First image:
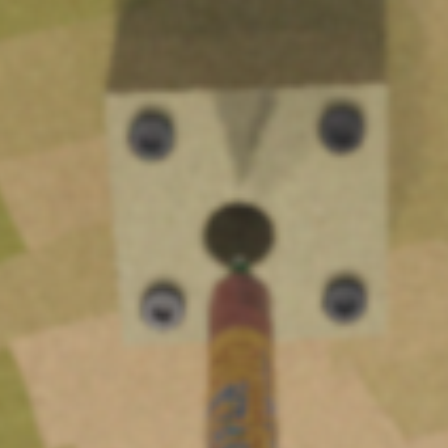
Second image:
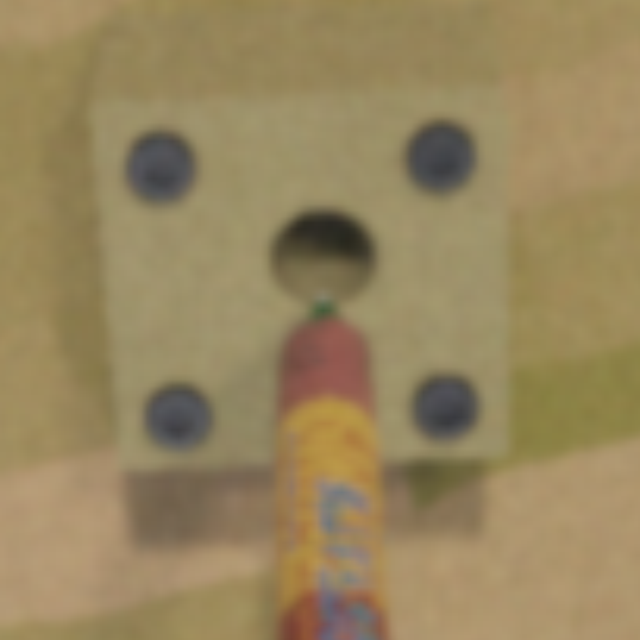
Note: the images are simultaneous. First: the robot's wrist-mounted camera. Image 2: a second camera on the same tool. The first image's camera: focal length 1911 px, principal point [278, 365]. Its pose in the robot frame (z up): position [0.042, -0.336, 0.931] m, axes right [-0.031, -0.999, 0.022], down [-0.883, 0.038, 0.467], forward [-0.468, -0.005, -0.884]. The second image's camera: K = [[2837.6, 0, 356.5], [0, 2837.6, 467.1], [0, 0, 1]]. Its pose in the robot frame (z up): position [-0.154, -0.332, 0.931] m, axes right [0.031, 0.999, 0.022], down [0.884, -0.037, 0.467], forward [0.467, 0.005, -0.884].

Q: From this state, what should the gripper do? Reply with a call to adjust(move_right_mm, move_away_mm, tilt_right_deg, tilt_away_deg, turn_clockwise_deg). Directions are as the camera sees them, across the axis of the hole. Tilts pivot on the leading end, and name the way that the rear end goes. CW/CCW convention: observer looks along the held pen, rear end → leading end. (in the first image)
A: adjust(-0.1, 0.1, 0, 0, 0)
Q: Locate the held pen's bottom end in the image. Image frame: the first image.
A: [240, 259]
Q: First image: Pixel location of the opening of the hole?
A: [239, 235]
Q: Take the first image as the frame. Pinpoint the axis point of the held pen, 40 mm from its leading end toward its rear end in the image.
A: [241, 418]
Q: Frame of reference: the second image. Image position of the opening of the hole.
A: [323, 261]
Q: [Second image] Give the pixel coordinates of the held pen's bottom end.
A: [323, 298]
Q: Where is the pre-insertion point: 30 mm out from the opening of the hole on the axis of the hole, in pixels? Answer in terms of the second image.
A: [327, 420]
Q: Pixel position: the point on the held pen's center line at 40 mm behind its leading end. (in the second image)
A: [330, 534]
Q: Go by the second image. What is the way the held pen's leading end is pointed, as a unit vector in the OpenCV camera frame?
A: [-0.02, -0.47, 0.88]
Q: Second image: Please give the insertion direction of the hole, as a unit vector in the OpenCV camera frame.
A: [-0.02, -0.47, 0.88]
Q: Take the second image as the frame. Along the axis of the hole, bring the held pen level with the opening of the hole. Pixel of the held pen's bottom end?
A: [322, 262]
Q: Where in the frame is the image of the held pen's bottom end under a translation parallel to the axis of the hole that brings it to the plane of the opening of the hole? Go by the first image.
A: [239, 234]
